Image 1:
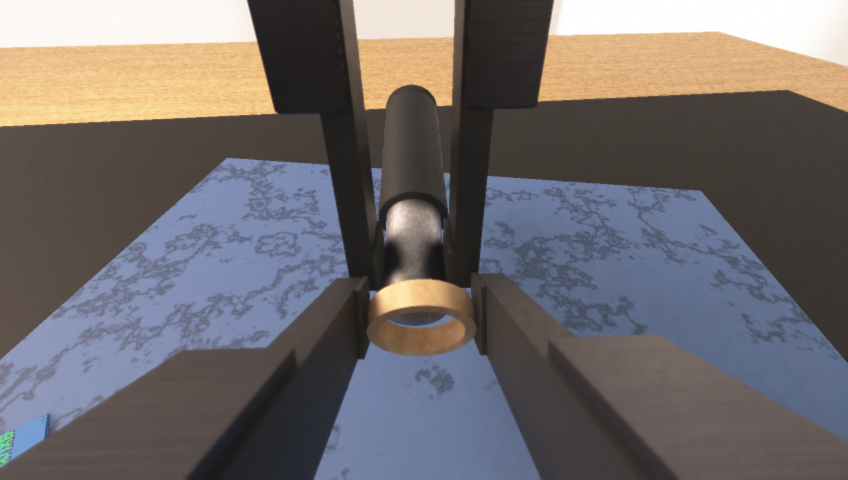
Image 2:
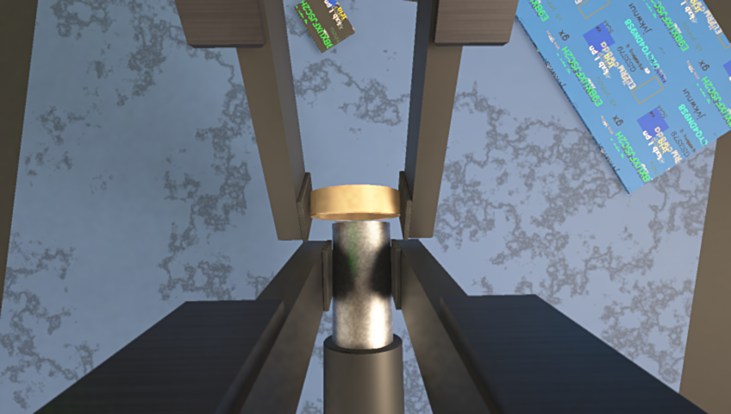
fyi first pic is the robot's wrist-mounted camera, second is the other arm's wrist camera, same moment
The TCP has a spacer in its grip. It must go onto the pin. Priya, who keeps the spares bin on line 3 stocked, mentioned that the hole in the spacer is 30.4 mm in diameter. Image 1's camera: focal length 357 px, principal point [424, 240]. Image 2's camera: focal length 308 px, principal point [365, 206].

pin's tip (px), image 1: [415, 310]
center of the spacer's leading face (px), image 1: [421, 308]
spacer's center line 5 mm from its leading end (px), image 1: [421, 320]
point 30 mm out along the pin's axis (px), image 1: [416, 390]
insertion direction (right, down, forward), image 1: [-0.03, -0.75, 0.66]
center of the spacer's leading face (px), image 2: [355, 216]
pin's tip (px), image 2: [361, 223]
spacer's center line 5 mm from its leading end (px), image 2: [355, 205]
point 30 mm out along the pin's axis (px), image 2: [360, 157]
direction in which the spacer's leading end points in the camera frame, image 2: [0.02, 0.99, -0.13]
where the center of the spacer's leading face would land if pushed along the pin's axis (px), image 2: [355, 222]
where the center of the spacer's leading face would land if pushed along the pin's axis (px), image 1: [420, 302]
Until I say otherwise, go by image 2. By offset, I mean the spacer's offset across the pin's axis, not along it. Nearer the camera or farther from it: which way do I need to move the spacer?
Farther from it.
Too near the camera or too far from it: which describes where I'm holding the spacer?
Too near the camera.
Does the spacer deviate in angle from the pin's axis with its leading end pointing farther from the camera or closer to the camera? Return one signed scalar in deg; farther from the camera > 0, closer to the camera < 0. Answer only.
0
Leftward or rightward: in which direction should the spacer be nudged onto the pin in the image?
Rightward
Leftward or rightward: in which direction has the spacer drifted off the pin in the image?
Leftward
